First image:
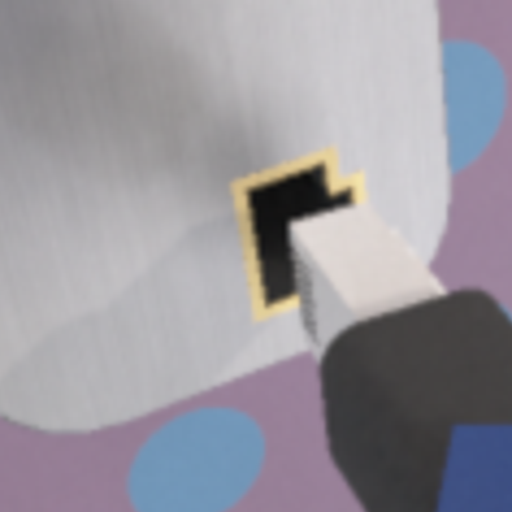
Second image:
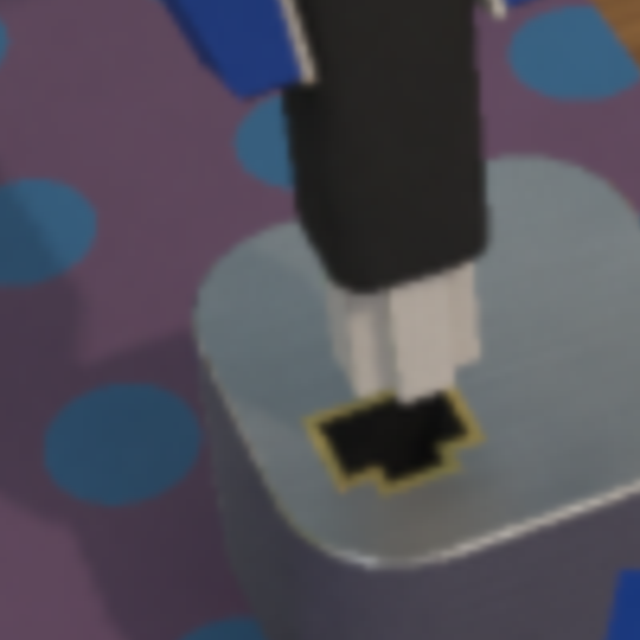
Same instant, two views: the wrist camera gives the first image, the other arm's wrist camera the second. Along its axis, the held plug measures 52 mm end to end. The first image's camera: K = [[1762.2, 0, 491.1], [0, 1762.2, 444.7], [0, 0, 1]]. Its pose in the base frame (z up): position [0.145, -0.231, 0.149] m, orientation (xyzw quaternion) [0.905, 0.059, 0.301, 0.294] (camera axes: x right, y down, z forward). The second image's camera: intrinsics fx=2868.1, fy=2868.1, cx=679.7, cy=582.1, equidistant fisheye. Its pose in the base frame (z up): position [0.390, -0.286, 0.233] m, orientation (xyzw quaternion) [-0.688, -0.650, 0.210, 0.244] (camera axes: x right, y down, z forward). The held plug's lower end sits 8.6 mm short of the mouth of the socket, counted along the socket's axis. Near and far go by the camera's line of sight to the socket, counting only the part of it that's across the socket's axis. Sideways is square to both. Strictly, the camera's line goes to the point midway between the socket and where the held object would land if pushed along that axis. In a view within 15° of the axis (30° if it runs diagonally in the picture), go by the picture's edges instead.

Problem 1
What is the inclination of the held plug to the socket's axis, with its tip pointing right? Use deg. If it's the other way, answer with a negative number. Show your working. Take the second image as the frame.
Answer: Tip at [406, 357]
30 mm back along its center line: [379, 95]
If it were straight, that would be at [390, 111]
The difference has a component of 10.4 px left
At about 12.2 px/mm, that's 10.4 / 12.2 = 0.9 mm
Its rear end leans asin(0.9 / 30) = 2° that way, so its tip points right
So: 2

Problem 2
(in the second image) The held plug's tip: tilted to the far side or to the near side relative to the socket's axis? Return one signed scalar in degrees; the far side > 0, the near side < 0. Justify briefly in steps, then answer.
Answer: Tip at [406, 357]
30 mm back along its center line: [379, 95]
If it were straight, that would be at [390, 111]
The difference has a component of 17.6 px to the far side
At about 8.25 px/mm, that's 17.6 / 8.25 = 2.1 mm
Its rear end leans asin(2.1 / 30) = 4° that way, so its tip points to the near side
So: -4

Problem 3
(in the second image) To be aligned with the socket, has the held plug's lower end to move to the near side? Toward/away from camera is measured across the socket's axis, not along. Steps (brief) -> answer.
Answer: The second image: tip at [406, 357], socket at [393, 429]
The first image: tip at [333, 270], socket at [294, 235]
Let g be the gap along the axis, d the offset away from the second image's camera, and s the offset to the right in the second image
s ≈ 1.7 mm
In the second image it looks 6.4 mm out along the axis: 0.65 g + 0.76 d = 6.4
In the first image it looks 4.2 mm out along the axis: 0.65 g - 0.55 d - 0.53 s = 4.2
Solving: g = 8.7 mm, d = 1.0 mm
So: yes
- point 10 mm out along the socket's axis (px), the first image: [348, 296]
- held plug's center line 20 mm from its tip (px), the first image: [438, 416]
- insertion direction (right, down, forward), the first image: [-0.51, -0.57, 0.65]
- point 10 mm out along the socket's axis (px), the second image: [387, 356]
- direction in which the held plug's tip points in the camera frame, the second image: [0.01, 0.66, 0.75]
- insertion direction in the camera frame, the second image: [-0.03, 0.61, 0.79]
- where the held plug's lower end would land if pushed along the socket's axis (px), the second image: [410, 420]
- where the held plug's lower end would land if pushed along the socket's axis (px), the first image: [287, 219]

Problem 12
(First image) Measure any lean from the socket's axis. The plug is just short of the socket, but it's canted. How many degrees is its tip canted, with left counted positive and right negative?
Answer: -4°

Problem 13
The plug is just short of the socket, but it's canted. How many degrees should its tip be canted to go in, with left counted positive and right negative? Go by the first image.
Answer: +4°
